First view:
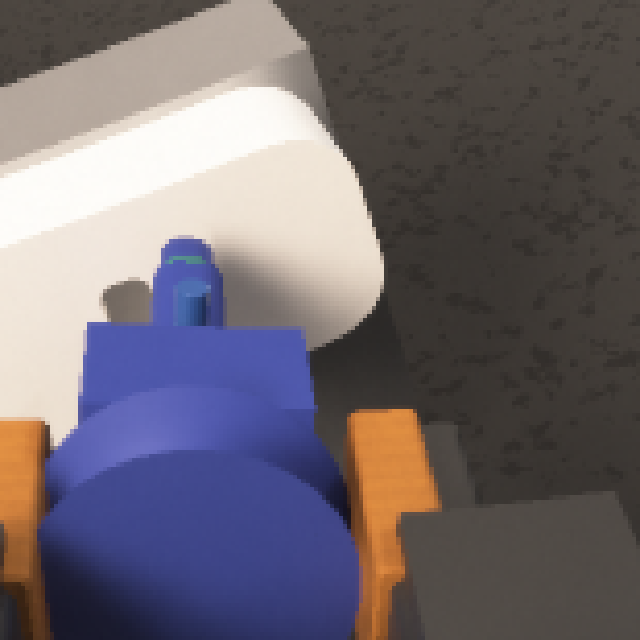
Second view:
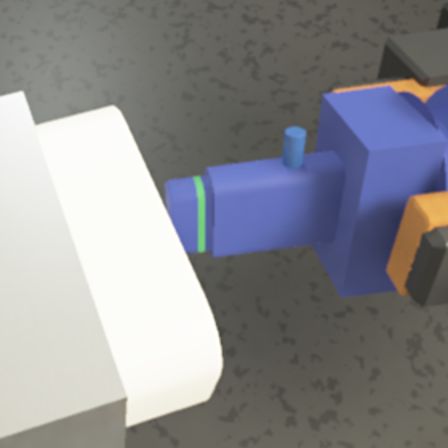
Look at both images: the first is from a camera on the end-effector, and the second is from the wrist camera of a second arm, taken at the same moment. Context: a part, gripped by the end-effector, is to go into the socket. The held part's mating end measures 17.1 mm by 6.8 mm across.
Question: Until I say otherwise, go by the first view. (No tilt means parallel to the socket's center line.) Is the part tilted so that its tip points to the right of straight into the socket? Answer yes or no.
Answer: yes
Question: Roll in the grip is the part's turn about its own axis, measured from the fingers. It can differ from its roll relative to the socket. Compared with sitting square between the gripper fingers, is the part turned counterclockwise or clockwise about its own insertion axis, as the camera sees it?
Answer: Clockwise
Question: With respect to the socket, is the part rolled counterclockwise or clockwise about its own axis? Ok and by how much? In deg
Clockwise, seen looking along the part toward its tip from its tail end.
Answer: clockwise, 20°
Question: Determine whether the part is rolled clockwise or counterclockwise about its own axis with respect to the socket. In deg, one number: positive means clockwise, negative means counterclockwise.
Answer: 20
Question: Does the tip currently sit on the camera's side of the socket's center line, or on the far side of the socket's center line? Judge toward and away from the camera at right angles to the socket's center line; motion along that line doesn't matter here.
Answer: camera's side
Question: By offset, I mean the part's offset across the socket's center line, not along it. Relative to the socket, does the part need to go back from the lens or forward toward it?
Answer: Back from the lens, 7 mm.
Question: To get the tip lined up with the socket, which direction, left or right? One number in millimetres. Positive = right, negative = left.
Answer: -8
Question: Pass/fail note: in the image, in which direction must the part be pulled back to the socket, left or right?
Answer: Left
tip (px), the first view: (184, 289)
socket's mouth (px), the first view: (140, 329)
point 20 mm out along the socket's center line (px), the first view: (171, 417)
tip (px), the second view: (168, 219)
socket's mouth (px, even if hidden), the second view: (161, 270)
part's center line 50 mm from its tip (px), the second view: (410, 187)
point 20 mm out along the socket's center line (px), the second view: (248, 244)
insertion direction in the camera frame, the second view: [-0.95, 0.27, -0.13]
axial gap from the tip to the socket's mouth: 4 mm
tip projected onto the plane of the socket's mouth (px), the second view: (150, 224)
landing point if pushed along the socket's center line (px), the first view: (177, 273)
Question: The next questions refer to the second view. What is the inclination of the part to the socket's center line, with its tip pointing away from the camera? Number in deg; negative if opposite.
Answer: 8
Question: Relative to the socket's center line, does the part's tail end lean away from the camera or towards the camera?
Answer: towards
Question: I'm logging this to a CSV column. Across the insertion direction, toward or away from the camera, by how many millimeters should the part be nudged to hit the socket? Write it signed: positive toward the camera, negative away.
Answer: -2
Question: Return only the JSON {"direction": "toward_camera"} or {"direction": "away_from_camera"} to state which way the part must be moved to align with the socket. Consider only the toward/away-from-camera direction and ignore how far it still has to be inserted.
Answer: {"direction": "away_from_camera"}
